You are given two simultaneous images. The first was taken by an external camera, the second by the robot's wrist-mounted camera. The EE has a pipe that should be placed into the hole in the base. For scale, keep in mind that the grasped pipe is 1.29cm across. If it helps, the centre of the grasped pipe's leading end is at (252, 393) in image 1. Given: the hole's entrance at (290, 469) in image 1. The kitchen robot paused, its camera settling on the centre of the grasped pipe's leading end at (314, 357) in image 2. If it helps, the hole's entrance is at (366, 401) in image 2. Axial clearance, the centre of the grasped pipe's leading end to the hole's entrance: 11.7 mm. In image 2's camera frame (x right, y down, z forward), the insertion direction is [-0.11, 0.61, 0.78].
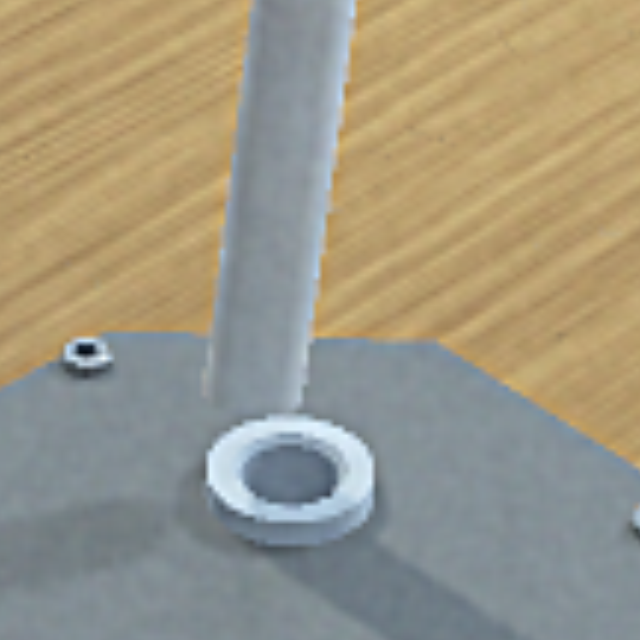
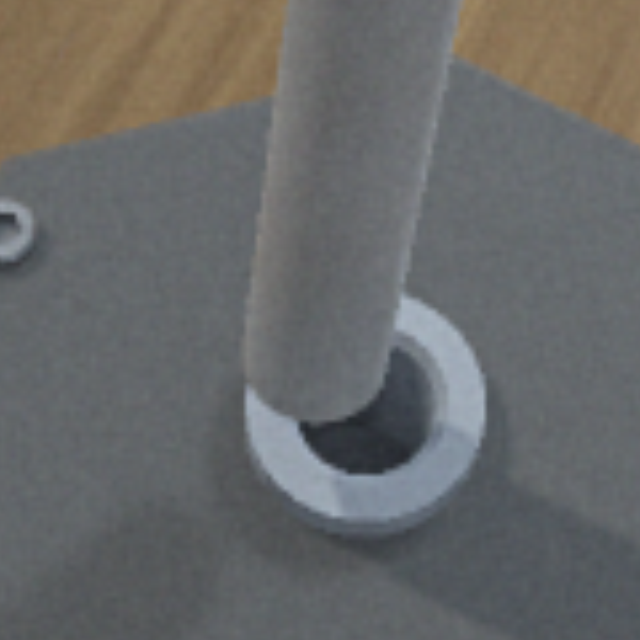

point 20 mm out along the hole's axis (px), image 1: (294, 347)
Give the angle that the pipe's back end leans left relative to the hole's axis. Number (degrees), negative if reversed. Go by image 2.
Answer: -2
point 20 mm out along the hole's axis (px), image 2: (379, 311)
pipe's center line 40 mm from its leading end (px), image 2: (361, 77)
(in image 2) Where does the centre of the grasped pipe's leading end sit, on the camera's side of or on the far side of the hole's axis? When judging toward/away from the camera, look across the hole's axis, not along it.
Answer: camera's side
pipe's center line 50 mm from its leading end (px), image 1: (297, 47)
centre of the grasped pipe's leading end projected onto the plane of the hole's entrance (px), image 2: (309, 408)
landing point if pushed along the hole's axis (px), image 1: (251, 464)
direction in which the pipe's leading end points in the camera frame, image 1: [-0.11, 0.86, 0.50]
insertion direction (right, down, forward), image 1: [-0.01, 0.79, 0.61]
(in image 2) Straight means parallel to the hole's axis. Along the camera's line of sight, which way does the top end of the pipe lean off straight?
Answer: Away from the camera
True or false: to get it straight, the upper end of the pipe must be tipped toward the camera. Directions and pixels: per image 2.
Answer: True
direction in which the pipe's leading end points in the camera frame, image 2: [-0.15, 0.72, 0.68]
